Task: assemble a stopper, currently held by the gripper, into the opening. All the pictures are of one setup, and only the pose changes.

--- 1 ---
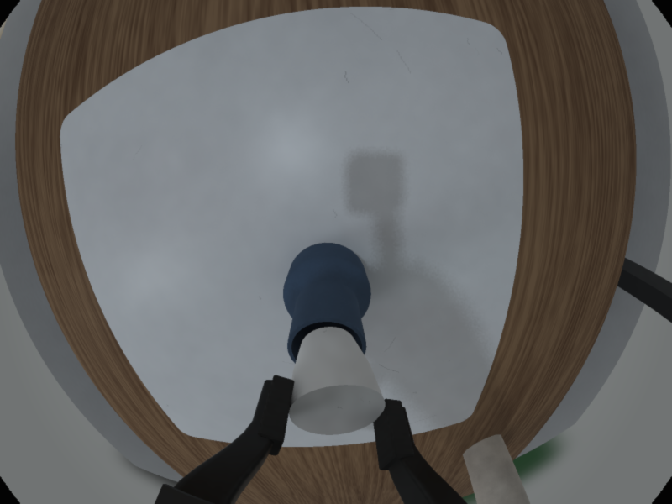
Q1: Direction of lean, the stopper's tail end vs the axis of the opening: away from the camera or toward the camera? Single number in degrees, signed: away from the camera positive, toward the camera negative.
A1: 1
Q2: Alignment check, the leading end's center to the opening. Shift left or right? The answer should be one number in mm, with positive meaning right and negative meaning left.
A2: -1
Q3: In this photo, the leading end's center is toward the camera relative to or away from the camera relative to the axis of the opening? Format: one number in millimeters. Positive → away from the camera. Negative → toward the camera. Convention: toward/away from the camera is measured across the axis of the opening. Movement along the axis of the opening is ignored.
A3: -2
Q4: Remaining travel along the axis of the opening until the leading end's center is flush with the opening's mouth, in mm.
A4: 1 mm

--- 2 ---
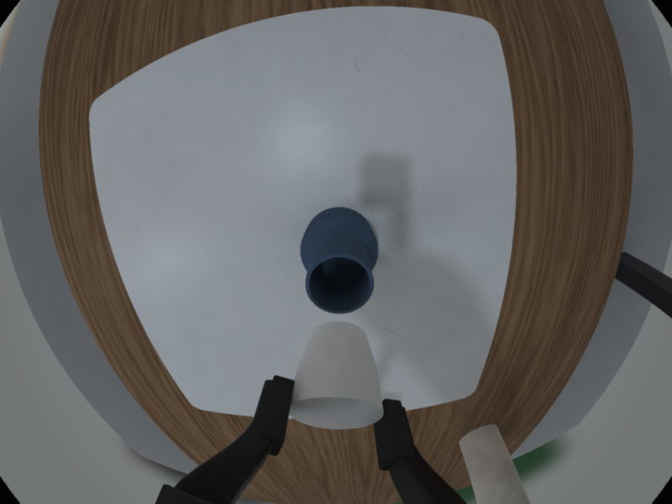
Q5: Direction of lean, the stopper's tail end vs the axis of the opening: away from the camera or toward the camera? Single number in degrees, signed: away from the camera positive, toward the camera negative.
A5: 12
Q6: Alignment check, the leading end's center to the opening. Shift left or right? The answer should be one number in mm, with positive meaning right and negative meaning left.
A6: 0
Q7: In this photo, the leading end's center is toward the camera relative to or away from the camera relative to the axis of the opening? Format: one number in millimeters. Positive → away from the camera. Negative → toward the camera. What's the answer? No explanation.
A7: 9
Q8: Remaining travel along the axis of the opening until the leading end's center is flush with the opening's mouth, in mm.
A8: 30 mm

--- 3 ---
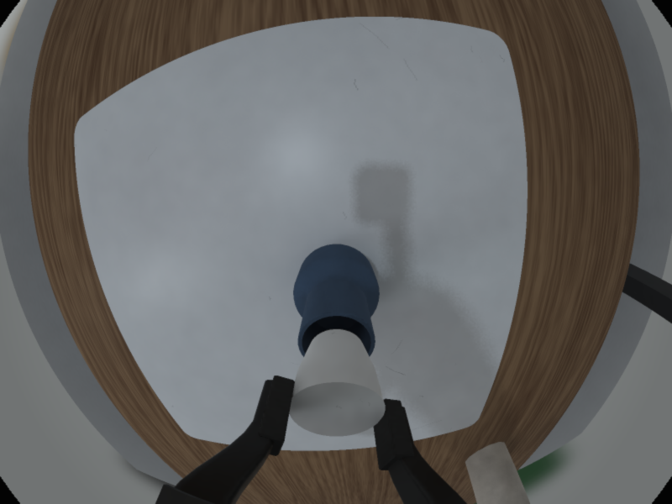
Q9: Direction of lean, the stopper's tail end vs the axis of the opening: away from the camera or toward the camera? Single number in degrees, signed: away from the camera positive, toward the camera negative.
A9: 0
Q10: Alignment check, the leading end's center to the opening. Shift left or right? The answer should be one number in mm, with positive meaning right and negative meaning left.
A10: 0
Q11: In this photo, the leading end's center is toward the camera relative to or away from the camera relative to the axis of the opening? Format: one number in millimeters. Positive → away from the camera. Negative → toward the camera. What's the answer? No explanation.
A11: 0
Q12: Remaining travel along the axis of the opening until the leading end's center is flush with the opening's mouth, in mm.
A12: 4 mm

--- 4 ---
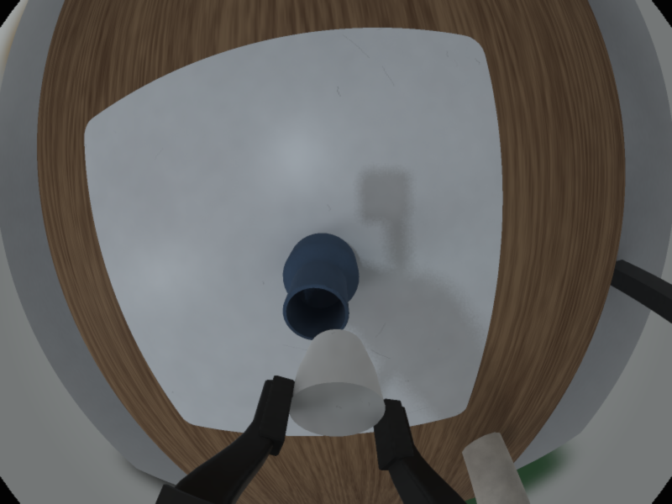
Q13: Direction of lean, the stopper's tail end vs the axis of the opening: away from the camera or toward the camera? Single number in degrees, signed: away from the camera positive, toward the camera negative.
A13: 0
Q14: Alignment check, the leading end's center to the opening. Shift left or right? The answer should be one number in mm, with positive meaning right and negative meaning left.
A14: -11
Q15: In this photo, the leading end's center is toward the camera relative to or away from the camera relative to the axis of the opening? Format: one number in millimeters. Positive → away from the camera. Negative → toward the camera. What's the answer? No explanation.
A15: 2
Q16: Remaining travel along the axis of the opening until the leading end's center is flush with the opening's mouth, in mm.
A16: 26 mm

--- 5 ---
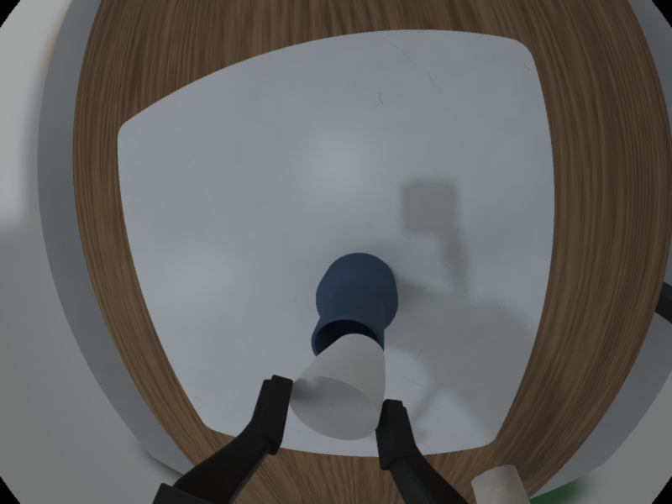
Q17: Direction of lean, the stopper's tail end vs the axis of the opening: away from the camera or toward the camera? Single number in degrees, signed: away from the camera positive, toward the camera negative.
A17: -1
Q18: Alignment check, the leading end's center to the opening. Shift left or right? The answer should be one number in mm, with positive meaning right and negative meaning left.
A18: -6
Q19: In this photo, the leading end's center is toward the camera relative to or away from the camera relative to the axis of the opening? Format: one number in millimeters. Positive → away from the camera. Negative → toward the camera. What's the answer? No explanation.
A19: -3
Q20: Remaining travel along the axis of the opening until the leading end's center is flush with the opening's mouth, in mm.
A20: 9 mm

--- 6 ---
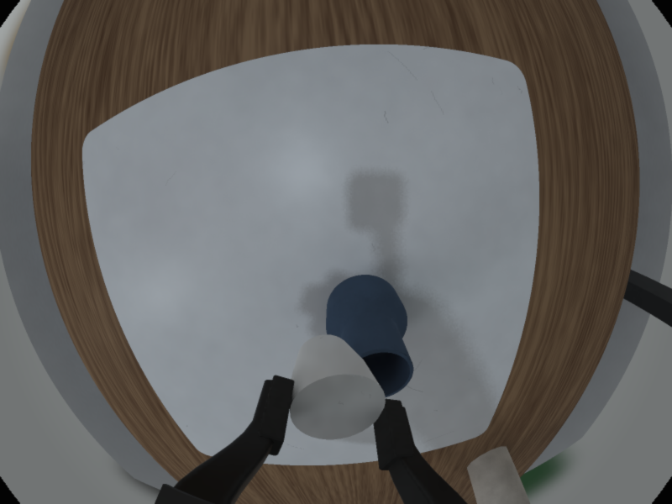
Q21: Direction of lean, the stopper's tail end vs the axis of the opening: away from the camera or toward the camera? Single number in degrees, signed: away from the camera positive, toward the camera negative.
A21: -4
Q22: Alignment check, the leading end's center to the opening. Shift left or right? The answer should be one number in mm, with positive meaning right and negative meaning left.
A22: 23
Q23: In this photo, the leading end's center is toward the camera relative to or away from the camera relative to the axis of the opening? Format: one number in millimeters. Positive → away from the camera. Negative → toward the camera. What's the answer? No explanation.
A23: -18
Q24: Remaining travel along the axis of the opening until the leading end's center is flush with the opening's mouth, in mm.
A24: 2 mm

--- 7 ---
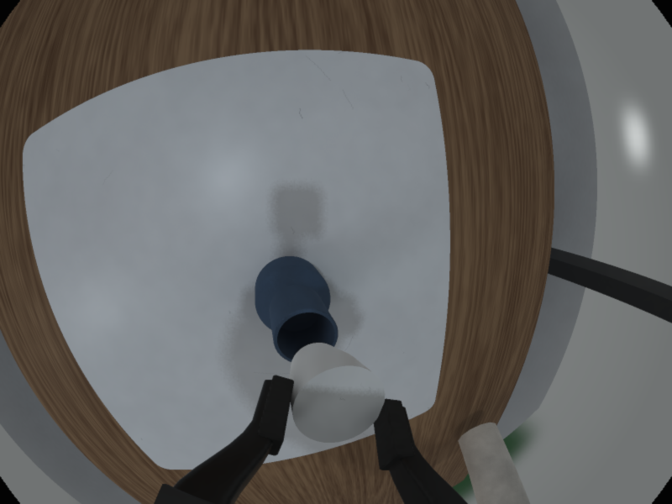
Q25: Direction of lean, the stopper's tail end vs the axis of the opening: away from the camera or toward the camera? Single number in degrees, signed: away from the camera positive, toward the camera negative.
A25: -13
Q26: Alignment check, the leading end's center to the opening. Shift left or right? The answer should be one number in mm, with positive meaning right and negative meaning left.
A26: 0
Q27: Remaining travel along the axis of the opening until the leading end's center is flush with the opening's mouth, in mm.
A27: 24 mm

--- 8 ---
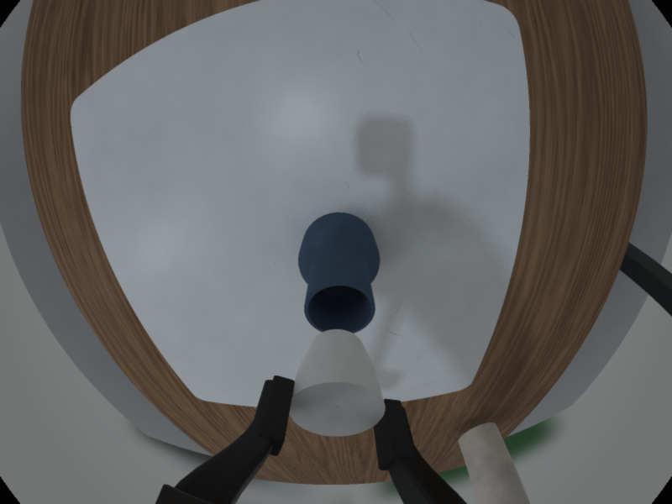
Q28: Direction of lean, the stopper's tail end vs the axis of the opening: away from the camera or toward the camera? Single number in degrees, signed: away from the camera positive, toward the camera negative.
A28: -10
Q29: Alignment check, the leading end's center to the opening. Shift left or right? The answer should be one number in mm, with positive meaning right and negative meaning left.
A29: 1
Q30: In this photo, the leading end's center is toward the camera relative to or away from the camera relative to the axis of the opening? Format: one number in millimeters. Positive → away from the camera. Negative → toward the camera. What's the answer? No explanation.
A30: 4
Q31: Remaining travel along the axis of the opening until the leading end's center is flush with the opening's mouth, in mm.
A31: 21 mm
